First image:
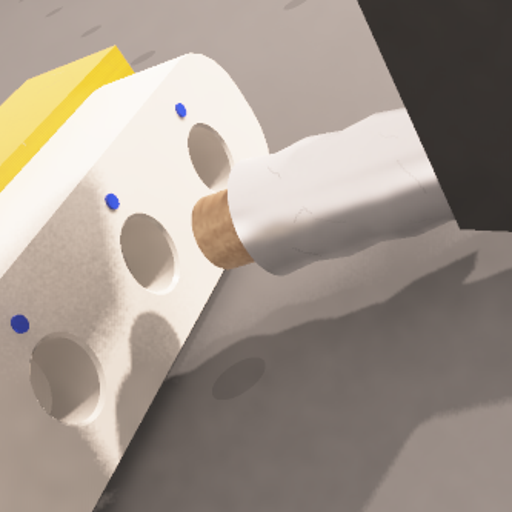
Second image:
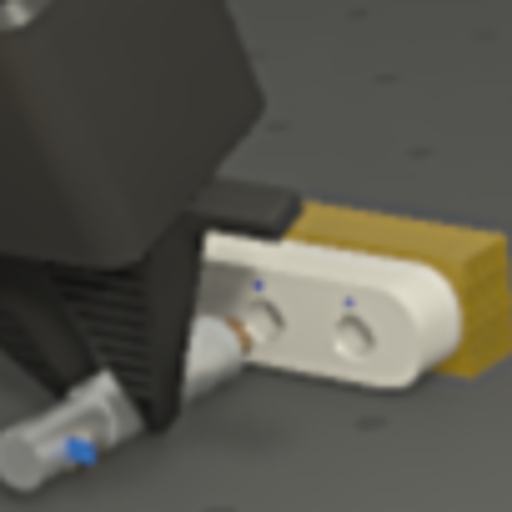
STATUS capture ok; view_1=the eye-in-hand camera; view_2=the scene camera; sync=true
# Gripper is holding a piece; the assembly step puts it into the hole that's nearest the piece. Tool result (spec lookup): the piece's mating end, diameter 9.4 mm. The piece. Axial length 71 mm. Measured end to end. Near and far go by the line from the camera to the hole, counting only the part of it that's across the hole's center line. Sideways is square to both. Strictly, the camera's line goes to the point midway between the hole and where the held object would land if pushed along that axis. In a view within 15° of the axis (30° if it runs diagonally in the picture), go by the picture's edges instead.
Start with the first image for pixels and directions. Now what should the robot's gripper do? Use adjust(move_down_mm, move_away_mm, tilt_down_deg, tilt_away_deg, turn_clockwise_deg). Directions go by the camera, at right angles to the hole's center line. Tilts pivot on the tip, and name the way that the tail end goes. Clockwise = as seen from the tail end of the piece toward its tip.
adjust(0.0, 0.0, 0, 0, 0)
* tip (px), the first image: [215, 233]
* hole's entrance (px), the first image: [151, 253]
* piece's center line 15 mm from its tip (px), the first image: [318, 200]
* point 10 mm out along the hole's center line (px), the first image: [215, 233]
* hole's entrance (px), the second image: [263, 320]
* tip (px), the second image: [235, 336]
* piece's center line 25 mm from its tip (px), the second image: [163, 377]
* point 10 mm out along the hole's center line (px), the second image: [235, 336]
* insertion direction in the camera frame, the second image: [0.40, -0.40, 0.82]
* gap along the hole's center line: 10.0 mm
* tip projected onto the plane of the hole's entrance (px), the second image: [263, 320]
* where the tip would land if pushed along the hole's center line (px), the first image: [151, 253]

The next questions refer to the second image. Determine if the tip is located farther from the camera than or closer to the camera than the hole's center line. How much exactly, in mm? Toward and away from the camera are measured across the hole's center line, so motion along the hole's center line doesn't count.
0.0 mm
